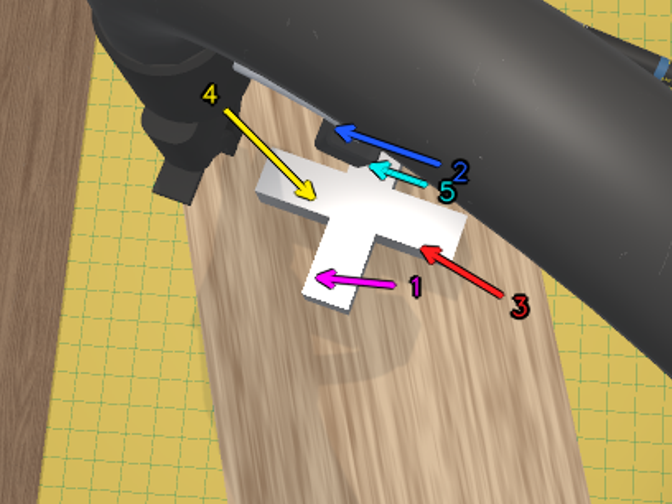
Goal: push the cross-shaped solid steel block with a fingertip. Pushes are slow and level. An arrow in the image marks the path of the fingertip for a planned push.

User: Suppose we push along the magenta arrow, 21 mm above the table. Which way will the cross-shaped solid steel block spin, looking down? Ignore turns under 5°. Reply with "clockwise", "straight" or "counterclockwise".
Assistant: clockwise
